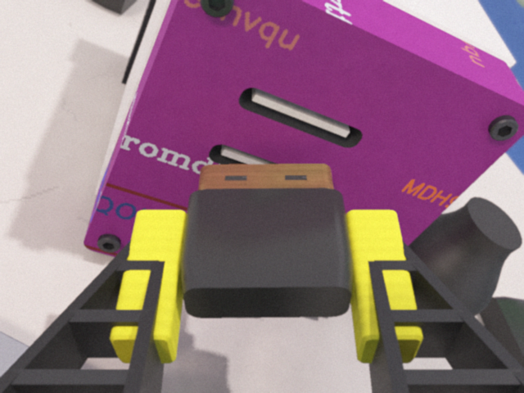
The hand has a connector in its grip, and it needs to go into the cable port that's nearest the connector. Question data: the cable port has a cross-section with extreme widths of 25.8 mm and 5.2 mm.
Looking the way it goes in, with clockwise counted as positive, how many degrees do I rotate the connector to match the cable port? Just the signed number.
+26
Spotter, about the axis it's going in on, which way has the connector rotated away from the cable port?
Counterclockwise
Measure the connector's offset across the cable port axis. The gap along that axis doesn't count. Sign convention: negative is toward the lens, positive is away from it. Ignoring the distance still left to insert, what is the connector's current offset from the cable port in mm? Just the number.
-4
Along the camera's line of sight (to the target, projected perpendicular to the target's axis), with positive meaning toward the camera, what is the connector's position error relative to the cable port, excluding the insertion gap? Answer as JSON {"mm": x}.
{"mm": 4}
